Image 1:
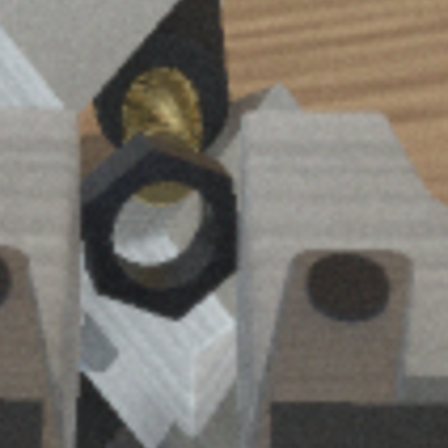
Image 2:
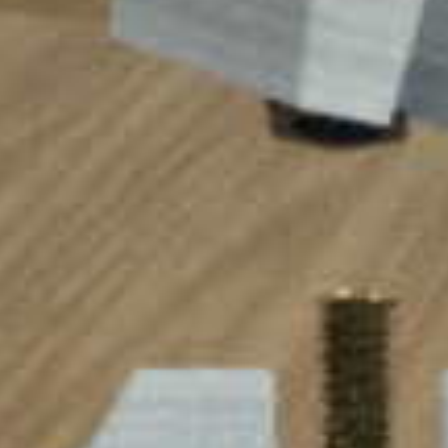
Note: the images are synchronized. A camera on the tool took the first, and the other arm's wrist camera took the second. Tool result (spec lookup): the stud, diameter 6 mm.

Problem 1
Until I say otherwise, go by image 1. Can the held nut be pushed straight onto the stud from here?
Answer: No. Swing the held nut's rear end 10.5° left and 5.8° to the far side, pivoting on its leading end. Shift the held nut 0.6 mm right and 1.1 mm to the far side. Then guide it straight on.
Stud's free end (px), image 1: [161, 168]
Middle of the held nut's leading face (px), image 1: [151, 212]
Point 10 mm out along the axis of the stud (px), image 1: [160, 222]
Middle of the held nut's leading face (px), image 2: [337, 126]
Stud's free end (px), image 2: [356, 294]
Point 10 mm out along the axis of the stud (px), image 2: [356, 145]
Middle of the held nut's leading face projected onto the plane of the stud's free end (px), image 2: [337, 294]
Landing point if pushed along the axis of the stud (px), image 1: [152, 152]
